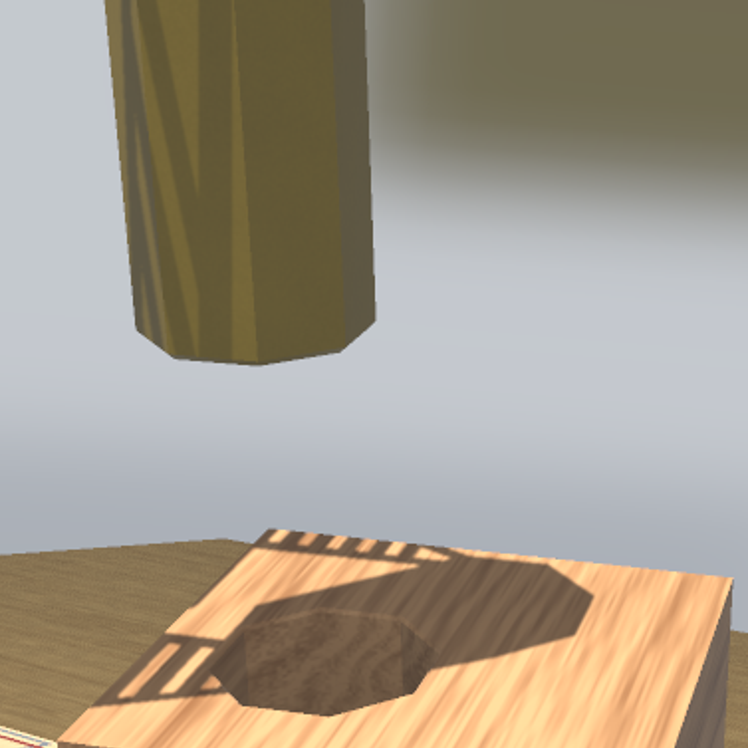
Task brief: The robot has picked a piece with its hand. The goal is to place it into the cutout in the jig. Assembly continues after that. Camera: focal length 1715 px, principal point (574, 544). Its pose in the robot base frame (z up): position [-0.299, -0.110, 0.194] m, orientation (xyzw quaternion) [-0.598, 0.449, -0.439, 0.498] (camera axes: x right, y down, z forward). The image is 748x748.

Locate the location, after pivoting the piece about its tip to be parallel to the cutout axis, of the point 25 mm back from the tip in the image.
(248, 186)
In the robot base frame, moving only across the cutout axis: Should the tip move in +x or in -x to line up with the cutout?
-x
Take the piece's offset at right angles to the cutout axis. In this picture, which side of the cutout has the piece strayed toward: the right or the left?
It has strayed toward the left.
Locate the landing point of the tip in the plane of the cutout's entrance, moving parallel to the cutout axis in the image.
(278, 646)
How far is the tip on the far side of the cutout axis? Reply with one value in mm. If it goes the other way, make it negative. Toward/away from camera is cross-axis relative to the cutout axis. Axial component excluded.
6.1
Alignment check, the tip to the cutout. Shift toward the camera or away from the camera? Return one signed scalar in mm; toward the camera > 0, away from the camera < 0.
6.1
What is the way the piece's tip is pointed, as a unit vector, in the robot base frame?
[0.30, 0.00, -0.95]
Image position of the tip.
(257, 332)
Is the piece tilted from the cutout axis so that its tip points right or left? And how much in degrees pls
0°
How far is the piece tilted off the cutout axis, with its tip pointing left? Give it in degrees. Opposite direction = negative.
0
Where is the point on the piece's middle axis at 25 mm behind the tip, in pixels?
(248, 186)
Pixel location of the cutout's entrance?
(325, 658)
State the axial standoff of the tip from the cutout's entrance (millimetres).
60.5
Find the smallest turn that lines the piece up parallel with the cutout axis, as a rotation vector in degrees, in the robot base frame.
[0, 0, 0]
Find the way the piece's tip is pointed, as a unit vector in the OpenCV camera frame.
[-0.01, 0.91, 0.41]
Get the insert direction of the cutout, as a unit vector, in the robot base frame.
[0.30, 0.00, -0.95]
